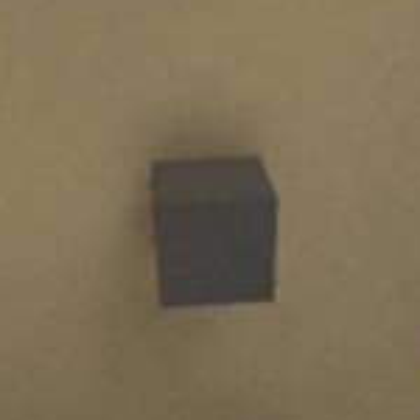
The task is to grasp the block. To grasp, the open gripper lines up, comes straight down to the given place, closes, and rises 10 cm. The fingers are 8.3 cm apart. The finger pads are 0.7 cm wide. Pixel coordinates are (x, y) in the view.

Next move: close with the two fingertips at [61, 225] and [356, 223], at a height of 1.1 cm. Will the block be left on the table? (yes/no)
no
